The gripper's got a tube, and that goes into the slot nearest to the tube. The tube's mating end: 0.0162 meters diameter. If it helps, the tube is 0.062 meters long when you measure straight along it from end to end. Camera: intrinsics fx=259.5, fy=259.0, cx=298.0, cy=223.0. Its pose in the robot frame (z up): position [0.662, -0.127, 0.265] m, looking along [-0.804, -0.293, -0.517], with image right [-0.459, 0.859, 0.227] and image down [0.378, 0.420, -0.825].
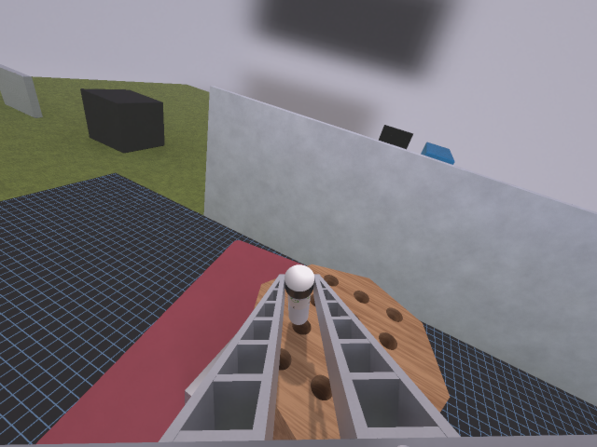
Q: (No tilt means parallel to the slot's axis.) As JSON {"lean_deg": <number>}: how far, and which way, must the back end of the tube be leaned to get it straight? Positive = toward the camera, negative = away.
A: {"lean_deg": -20}

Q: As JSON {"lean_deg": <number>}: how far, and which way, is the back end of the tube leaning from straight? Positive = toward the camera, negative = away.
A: {"lean_deg": 20}

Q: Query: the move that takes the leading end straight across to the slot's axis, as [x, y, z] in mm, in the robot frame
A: [-1.8, 5.1, 0.0]

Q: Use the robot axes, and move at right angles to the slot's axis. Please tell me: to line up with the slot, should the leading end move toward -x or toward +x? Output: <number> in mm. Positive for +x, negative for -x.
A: -1.8

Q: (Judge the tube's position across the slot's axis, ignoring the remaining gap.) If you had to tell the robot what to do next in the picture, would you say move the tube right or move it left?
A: I'd say move it right.

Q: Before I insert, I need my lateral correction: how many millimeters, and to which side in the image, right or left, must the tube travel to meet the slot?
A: 5.4 mm, right

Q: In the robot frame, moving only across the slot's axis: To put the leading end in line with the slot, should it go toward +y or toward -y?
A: +y

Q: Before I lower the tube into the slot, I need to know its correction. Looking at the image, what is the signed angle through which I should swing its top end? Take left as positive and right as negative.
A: -7°

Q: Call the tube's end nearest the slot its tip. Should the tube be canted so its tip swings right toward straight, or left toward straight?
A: Left

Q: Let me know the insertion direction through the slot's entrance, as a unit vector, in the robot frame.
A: [0.00, 0.00, -1.00]

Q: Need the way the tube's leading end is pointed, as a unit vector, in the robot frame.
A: [-0.35, 0.05, -0.94]
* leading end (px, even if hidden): (298, 315)
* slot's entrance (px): (301, 326)
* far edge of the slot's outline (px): (304, 318)
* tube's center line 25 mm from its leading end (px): (298, 302)
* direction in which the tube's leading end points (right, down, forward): [-0.01, 0.66, 0.75]
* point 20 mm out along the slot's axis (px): (307, 310)
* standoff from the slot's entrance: 11.6 mm
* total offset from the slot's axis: 5.5 mm
